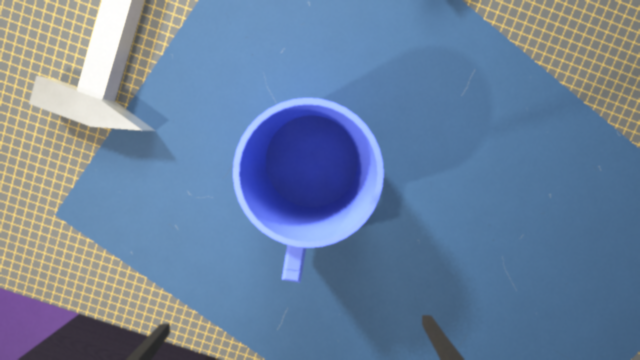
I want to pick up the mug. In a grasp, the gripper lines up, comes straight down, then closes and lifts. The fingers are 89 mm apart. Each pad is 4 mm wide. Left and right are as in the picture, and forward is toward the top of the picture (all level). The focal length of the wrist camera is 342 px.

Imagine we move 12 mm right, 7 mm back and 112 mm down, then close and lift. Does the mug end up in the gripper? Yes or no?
Yes

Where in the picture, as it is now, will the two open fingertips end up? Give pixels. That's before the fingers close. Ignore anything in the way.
(259, 246) and (390, 242)

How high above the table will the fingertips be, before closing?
70 mm
